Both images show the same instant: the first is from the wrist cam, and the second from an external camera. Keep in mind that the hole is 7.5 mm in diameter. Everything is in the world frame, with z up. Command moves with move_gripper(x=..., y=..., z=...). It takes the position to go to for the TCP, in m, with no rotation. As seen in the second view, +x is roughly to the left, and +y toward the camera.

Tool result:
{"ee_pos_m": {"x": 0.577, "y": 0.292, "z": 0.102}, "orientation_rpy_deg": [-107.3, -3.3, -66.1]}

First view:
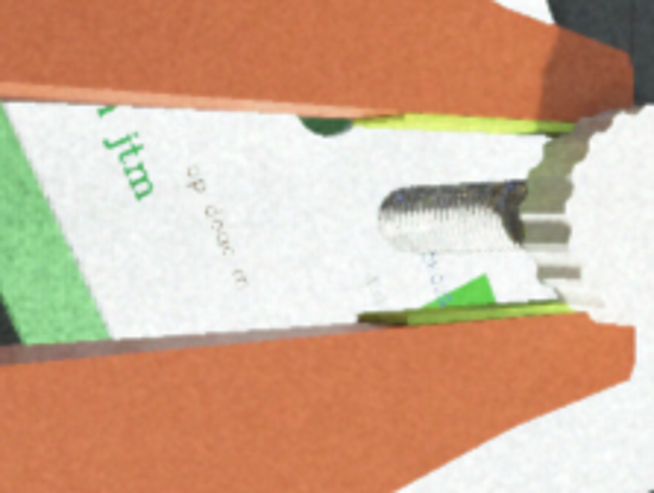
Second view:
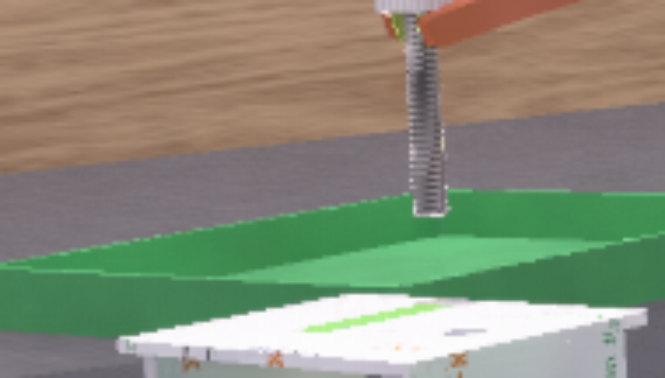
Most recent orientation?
[-107.3, -3.3, -66.1]
